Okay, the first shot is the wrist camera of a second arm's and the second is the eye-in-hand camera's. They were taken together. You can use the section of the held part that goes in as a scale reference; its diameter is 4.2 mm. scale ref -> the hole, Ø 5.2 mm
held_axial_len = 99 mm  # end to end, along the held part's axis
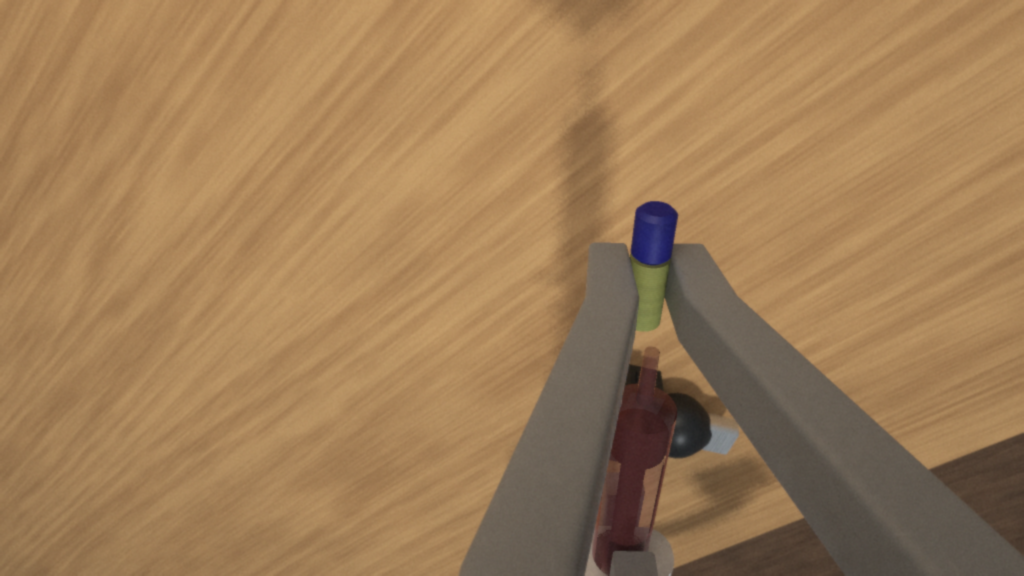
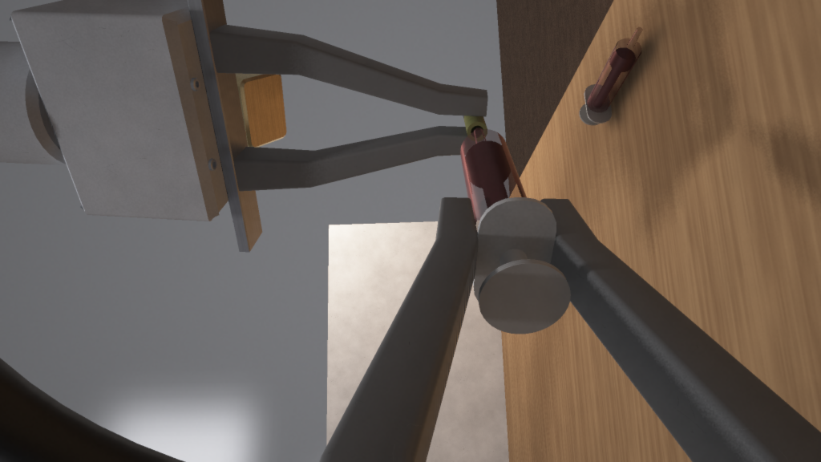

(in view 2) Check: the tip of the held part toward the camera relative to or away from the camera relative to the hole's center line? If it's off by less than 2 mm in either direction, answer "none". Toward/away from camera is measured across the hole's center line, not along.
toward

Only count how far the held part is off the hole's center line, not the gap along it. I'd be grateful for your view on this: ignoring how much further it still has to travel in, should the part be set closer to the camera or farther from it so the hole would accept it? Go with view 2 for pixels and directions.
farther
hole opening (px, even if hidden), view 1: [641, 319]
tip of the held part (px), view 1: [652, 351]
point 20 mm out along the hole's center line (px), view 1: [631, 383]
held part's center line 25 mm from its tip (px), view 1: [640, 425]
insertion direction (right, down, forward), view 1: [0.00, -0.81, -0.59]
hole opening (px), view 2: [477, 131]
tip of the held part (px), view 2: [478, 131]
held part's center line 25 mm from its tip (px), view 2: [485, 158]
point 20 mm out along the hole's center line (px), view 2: [482, 151]
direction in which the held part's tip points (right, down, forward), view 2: [0.01, -0.52, 0.85]
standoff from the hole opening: 8.8 mm
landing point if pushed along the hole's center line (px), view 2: [476, 123]
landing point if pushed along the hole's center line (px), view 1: [657, 321]
